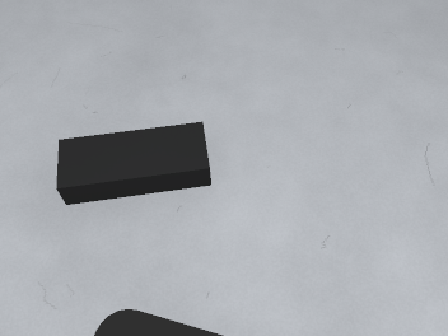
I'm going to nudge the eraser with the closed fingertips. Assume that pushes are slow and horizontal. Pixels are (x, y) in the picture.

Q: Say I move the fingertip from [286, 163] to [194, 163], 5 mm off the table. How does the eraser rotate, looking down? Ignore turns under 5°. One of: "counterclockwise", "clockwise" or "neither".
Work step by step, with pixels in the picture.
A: In the picture, it goes mostly left.
The center of mass is at [135, 162].
The push's line passes through the center of mass.
Pushing left, through the center of mass, slides it with almost no turn.
Answer: neither
